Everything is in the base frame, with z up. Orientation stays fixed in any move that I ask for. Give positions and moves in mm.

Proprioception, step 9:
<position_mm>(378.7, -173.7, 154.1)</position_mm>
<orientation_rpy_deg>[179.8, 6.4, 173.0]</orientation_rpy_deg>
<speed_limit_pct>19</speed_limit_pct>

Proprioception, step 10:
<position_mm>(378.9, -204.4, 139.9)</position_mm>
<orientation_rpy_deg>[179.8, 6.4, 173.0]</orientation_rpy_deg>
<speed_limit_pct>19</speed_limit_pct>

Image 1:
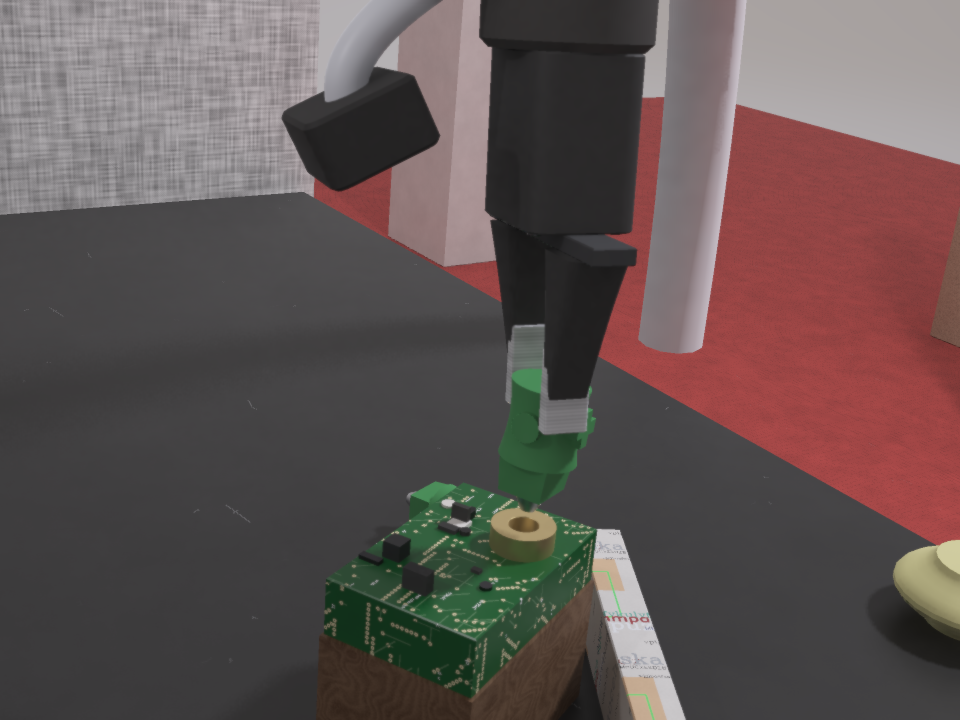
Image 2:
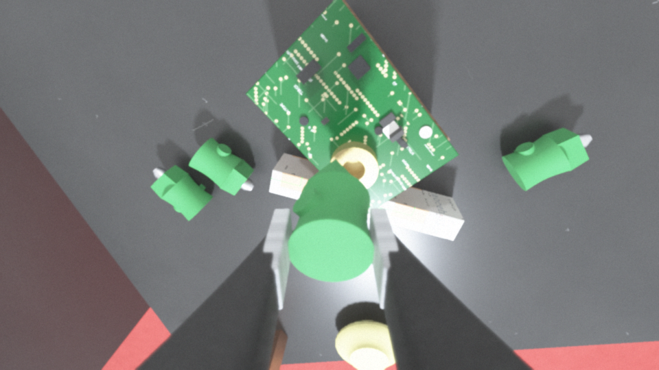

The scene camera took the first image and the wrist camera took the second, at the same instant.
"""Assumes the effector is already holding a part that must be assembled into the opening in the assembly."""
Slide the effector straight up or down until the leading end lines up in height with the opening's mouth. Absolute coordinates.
(378.9, -204.4, 128.9)
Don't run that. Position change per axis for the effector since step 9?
(0.2, -30.7, -14.2)
